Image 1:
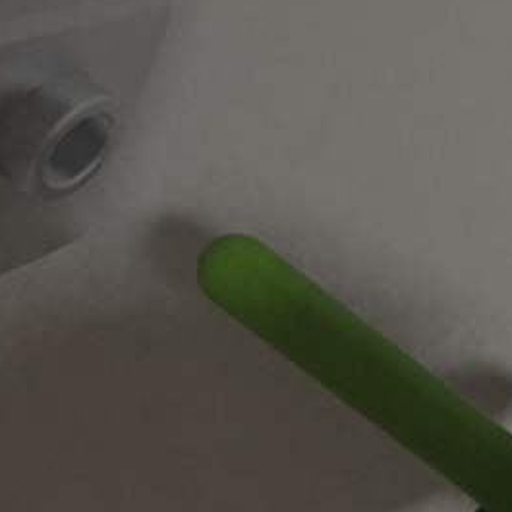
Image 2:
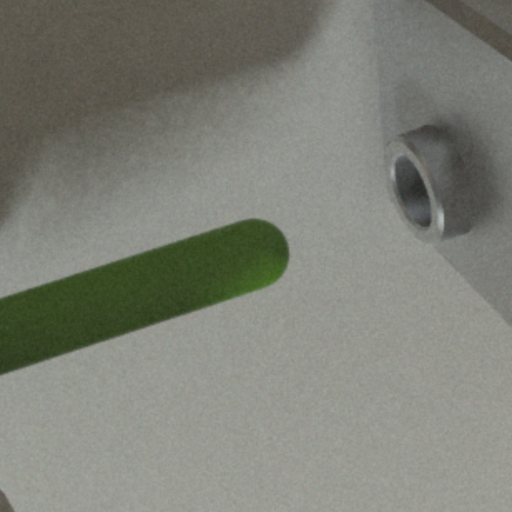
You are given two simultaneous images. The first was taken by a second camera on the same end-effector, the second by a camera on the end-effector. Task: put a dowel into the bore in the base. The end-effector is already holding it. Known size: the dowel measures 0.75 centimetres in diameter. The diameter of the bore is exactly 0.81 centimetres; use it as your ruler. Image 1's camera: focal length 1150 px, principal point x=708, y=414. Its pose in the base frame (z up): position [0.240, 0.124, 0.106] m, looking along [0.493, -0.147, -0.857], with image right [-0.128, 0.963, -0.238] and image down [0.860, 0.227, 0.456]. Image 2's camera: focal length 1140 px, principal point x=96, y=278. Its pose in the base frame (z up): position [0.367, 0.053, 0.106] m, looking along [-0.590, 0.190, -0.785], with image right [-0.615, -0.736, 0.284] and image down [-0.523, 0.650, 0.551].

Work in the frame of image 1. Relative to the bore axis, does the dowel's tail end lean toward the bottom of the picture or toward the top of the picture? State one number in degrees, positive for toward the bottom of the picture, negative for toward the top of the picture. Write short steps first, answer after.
Leading end at x=206, y=248
30 mm back along its center line: x=460, y=441
If it were straight, that would be at x=465, y=434
The difference has a component of 8.6 px toward the bottom of the picture
At about 10.31 px/mm, that's 8.6 / 10.31 = 0.8 mm
Its tail end leans asin(0.8 / 30) = 2° that way, so its leading end points toward the top of the picture
Answer: +2

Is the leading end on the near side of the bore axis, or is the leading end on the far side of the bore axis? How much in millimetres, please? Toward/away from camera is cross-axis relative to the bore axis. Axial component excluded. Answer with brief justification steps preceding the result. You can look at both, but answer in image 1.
Image 1: leading end at x=206, y=248, bore at x=81, y=150
Image 2: leading end at x=285, y=243, bore at x=410, y=192
Let g be the gap along the axis, d the offset away from image 1's camera, and s the offset downward in image 1
s ≈ 0.5 mm
In image 1 it looks 13.2 mm out along the axis: 0.91 g + 0.41 d = 13.2
In image 2 it looks 0.5 mm across the axis (down is positive): -0.98 d - 0.21 s = 0.5
Solving: g = 14.8 mm, d = -0.6 mm
Answer: 0.6 mm to the near side

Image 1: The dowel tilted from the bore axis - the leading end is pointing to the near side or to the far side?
near side

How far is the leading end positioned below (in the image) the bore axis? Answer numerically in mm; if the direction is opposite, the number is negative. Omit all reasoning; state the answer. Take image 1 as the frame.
+0.5
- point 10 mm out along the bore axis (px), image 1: x=170, y=215
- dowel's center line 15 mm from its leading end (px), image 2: x=150, y=287
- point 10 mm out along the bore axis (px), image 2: x=324, y=224
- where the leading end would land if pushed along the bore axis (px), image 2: x=414, y=196
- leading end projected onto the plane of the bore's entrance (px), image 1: x=75, y=153

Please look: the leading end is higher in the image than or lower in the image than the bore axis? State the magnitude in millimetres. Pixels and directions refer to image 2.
0.5 mm lower

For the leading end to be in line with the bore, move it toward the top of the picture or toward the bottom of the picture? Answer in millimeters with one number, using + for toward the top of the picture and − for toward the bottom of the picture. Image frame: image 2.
+0.5

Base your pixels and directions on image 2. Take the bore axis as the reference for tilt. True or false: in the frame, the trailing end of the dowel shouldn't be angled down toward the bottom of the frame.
False

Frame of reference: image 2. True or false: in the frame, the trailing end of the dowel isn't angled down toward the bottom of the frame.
True
